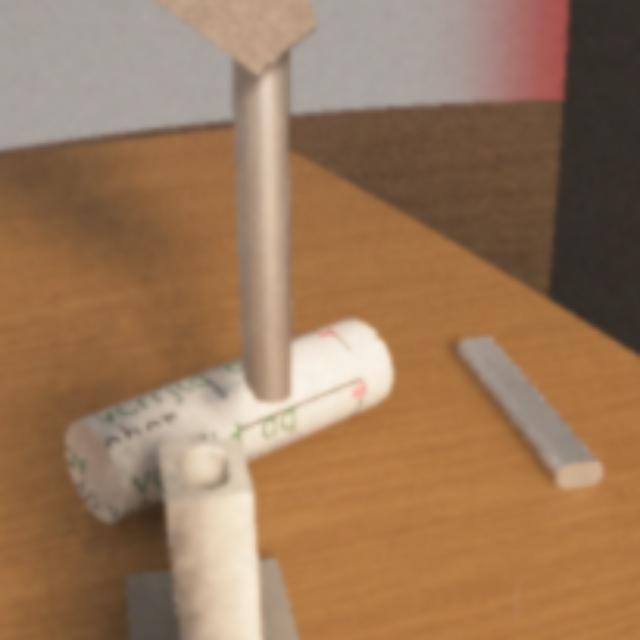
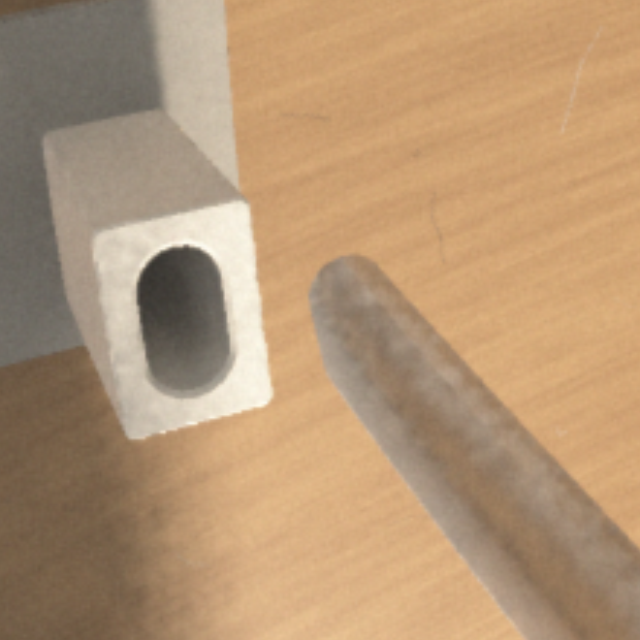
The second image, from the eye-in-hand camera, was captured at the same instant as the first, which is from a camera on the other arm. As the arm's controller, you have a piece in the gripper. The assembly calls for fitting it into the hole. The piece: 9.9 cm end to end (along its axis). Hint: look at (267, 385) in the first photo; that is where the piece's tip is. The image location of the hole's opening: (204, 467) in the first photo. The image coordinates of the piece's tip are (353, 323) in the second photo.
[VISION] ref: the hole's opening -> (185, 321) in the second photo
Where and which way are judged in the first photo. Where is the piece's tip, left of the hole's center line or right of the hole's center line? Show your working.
Tip at (267, 385), hole at (204, 467)
Gap along the axis ≈ 16.9 mm
Pushed straight in, it lands at (270, 454)
Its miss has a component of 66.4 px right
Scale that way ≈ 4.59 px/mm
Offset = 66.4 / 4.59 = 14.5 mm
=> Right
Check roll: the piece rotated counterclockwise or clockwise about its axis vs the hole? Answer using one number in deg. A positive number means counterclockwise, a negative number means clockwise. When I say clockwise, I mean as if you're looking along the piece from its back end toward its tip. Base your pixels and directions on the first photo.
8
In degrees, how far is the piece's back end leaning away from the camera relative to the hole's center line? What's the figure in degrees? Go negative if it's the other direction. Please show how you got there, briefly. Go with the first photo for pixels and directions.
If it were straight, the piece would be seen about 65° from end-on
It's seen about 61° from end-on
Its back end leans 65 - 61 = 4° toward the camera, so its tip points away from the camera
=> -4
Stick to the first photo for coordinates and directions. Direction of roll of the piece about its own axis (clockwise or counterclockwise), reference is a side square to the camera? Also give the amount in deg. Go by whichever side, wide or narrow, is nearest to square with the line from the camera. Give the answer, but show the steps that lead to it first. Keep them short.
Across its tip, its midline runs from (248, 388) to (286, 382)
Square to the camera, that would run from (247, 386) to (287, 384)
So it's rolled about 15° counterclockwise
=> 15 degrees counterclockwise
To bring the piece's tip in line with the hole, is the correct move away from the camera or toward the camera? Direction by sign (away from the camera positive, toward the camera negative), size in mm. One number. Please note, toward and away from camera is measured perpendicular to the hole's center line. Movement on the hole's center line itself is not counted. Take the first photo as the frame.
-4.0
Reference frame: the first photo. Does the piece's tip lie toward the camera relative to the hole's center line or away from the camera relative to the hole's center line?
Away
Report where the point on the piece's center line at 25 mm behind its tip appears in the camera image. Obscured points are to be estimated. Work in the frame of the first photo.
(264, 277)
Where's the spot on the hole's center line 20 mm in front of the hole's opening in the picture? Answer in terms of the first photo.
(198, 384)
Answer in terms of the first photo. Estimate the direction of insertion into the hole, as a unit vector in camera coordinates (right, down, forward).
[0.00, 0.84, 0.54]
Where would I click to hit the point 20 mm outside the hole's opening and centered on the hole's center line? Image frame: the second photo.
(230, 392)
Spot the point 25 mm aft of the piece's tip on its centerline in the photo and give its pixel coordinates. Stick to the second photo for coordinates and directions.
(448, 440)
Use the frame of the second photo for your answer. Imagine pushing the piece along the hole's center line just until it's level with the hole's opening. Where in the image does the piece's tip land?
(304, 271)
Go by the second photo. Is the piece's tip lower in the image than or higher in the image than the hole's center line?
Higher
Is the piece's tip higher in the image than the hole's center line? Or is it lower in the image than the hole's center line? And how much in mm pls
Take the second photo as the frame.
1.5 mm higher
